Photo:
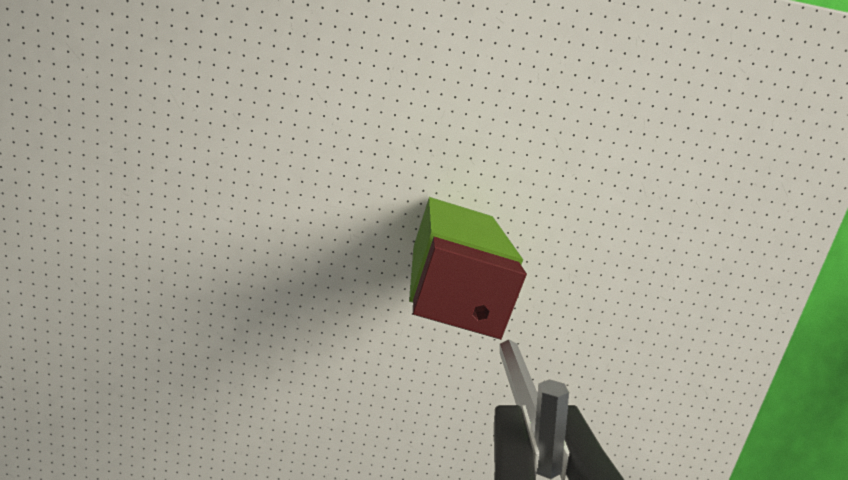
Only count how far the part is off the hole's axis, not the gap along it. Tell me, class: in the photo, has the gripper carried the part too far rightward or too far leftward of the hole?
It has carried it too far rightward.

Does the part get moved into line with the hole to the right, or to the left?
left

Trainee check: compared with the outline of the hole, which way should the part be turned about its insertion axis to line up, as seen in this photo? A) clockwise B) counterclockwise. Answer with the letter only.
A

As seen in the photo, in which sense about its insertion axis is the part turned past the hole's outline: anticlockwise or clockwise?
anticlockwise

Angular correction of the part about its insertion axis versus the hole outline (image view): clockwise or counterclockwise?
clockwise
